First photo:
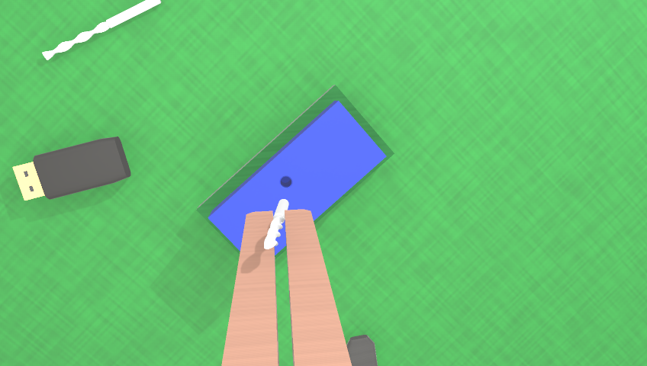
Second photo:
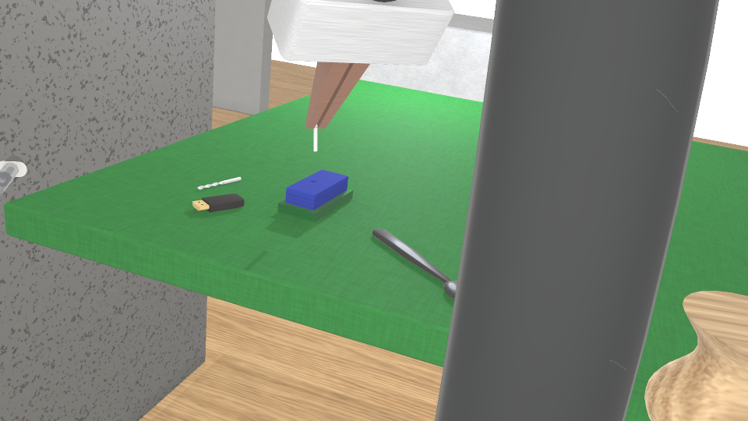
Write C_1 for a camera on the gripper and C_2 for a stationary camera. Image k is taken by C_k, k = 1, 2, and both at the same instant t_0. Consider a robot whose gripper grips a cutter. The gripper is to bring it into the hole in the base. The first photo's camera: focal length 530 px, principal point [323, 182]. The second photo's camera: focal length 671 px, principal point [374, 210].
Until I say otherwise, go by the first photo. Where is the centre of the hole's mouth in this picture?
[285, 182]
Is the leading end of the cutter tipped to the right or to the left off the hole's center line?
right
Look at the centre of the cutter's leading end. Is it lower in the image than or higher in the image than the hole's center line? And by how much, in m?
0.0026 m lower
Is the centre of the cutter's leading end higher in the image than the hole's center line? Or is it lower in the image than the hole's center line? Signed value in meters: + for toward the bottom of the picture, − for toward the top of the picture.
0.0026
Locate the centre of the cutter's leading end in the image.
[283, 203]
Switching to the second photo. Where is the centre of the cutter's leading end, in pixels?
[315, 151]
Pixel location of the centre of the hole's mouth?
[313, 181]
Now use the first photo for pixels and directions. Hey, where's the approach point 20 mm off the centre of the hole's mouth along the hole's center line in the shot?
[287, 191]
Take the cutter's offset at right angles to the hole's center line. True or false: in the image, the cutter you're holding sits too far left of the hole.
True
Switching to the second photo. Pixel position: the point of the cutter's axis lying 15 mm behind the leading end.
[315, 135]
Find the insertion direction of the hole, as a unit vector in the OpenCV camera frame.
[-0.11, 0.93, 0.36]
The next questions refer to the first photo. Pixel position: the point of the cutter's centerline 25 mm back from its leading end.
[278, 220]
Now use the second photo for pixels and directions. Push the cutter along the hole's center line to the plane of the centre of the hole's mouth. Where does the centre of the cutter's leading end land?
[312, 182]
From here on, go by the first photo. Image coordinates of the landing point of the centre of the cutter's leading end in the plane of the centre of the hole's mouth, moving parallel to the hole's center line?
[282, 189]
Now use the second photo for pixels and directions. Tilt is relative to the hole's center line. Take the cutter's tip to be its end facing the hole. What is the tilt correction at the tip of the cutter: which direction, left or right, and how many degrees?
Left, 4°
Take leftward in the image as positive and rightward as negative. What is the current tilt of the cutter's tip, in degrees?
-4°
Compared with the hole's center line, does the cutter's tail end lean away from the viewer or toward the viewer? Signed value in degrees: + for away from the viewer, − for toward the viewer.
-2
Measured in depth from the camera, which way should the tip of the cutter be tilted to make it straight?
Toward the camera
